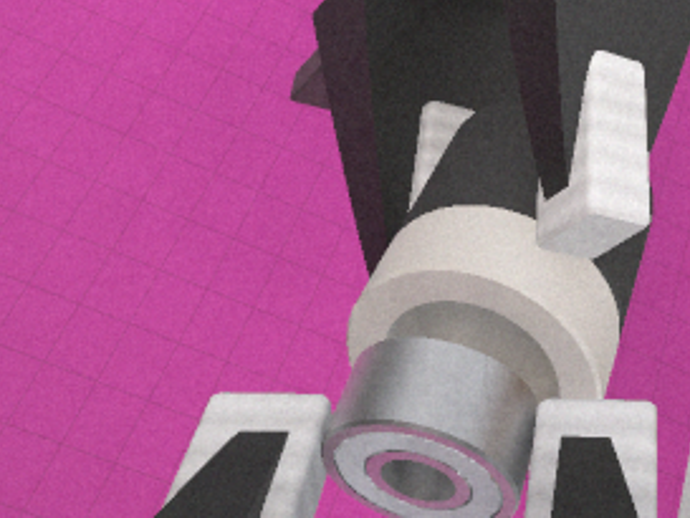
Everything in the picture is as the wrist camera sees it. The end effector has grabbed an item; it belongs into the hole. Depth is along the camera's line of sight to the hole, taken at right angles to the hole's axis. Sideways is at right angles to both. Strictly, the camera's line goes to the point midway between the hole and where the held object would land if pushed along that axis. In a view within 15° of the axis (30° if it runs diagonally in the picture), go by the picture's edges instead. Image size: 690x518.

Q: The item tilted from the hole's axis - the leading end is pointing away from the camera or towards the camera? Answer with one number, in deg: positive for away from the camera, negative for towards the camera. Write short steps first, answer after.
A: If it were straight, the item would be seen about 55° from end-on
It's seen about 65° from end-on
Its back end leans 65 - 55 = 10° away from the camera, so its leading end points towards the camera
Answer: -10
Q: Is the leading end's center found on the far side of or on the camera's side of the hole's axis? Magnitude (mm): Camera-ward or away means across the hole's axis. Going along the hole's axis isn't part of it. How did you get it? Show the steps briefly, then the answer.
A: Leading end at (446, 395), hole at (469, 374)
Gap along the axis ≈ 6.2 mm
Pushed straight in, it lands at (471, 338)
Its miss has a component of 33.5 px towards the camera
Scale that way ≈ 7.08 px/mm
Offset = 33.5 / 7.08 = 4.7 mm
Answer: Camera's side, 4.7 mm
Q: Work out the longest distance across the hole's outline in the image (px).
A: 186 px
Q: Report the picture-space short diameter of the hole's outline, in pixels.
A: 130 px
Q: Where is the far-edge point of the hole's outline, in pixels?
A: (444, 432)
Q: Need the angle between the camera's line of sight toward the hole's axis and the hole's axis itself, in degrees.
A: 54°
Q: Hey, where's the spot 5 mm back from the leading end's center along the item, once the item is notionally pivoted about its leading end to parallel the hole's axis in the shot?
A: (424, 446)
